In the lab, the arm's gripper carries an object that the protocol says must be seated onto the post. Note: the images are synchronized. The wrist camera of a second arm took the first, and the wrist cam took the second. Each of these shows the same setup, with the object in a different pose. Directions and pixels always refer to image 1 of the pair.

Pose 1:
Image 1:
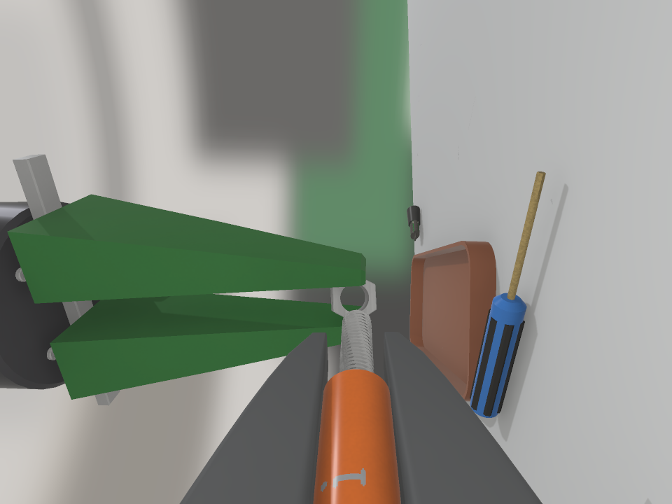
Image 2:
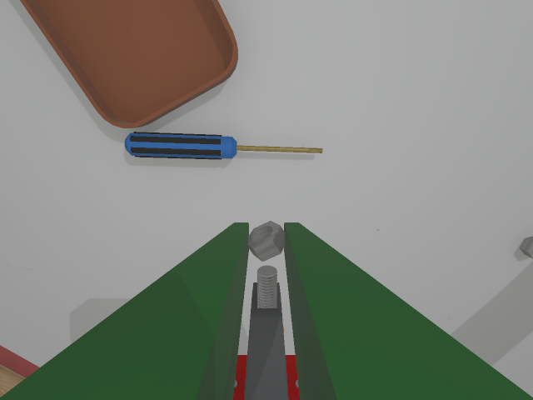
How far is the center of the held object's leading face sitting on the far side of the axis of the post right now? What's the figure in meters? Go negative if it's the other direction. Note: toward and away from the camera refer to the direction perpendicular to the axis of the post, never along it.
-0.002
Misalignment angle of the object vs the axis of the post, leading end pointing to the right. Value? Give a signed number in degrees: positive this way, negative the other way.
8
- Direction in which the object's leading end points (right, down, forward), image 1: [0.10, -0.08, -0.99]

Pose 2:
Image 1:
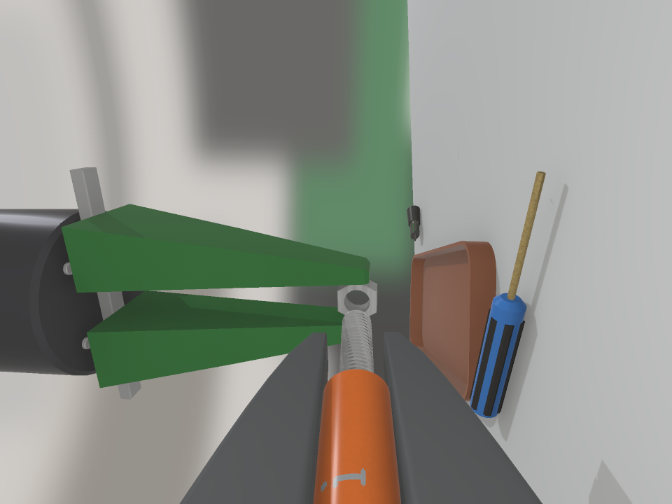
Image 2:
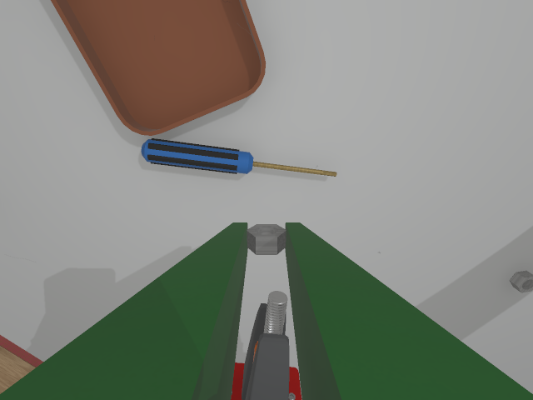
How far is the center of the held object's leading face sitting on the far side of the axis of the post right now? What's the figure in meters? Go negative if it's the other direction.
0.009
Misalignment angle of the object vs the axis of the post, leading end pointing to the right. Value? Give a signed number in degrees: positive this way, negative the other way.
-4
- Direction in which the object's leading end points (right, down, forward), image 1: [-0.12, 0.31, -0.94]

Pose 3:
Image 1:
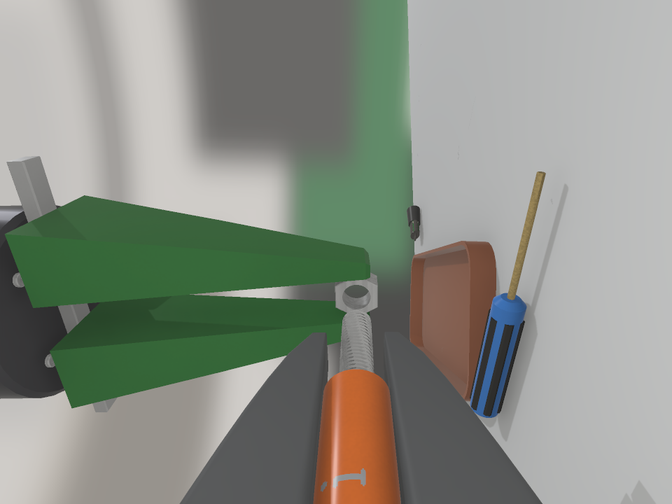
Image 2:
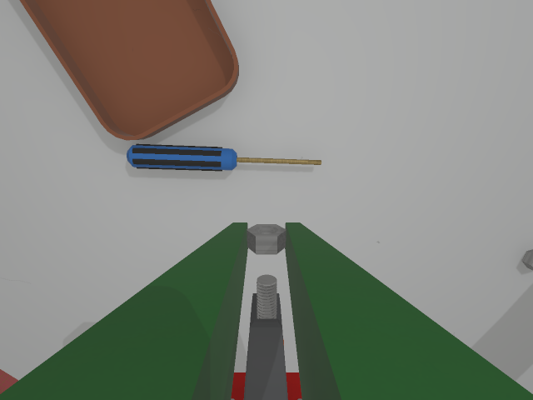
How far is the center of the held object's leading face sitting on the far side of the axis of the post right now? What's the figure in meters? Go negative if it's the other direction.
0.000
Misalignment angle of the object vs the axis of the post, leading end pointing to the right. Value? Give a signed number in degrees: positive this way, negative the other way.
0
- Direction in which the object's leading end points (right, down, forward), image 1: [-0.04, 0.41, -0.91]

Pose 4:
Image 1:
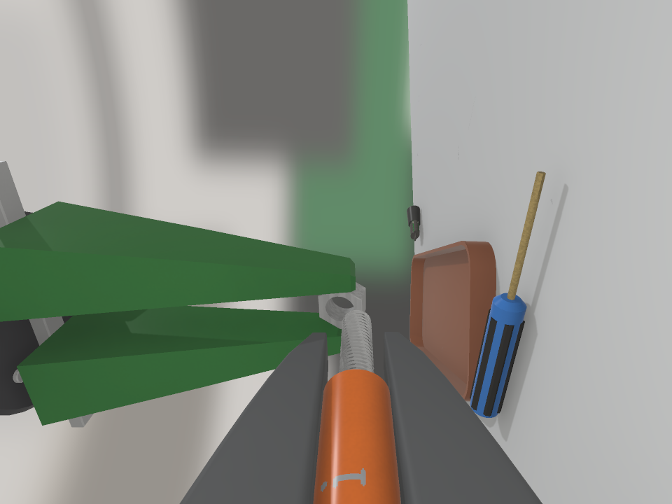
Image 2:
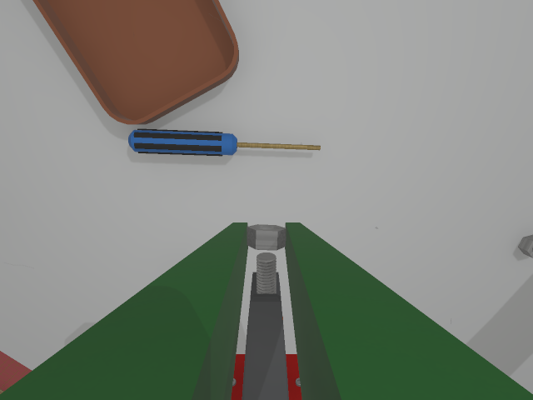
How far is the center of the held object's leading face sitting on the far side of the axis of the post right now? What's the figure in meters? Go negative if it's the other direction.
0.000
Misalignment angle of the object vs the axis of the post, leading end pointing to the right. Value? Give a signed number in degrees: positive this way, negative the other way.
-10
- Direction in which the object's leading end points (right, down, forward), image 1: [-0.22, 0.44, -0.87]

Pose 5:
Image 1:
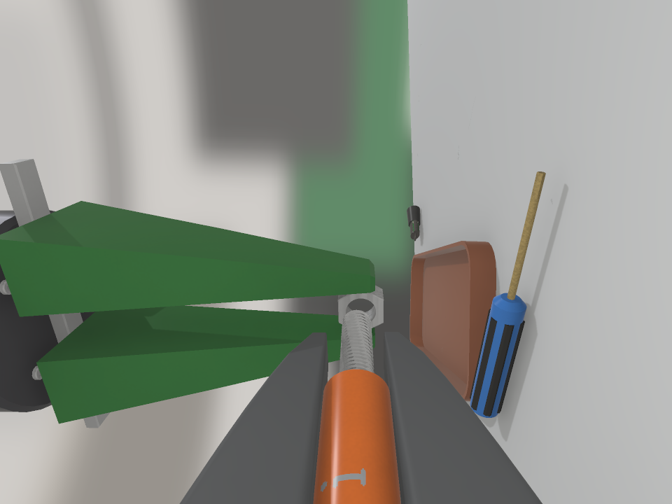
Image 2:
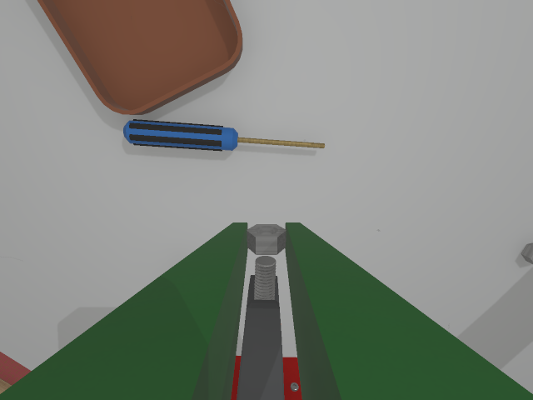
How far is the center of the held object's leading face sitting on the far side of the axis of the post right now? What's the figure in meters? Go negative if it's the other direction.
0.000
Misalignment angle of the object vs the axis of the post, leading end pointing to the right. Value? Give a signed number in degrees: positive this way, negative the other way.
0
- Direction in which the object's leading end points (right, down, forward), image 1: [-0.05, 0.37, -0.93]

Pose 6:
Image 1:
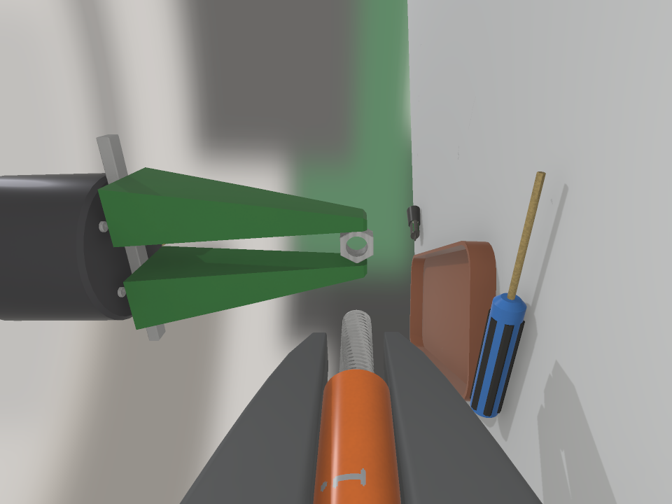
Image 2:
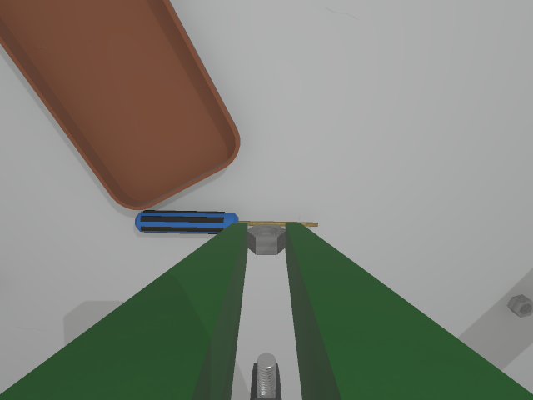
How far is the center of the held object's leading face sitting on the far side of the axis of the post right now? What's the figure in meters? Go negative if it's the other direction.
0.000
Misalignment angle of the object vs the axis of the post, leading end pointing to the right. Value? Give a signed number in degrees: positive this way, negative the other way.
0
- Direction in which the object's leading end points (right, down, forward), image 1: [-0.05, 0.41, -0.91]
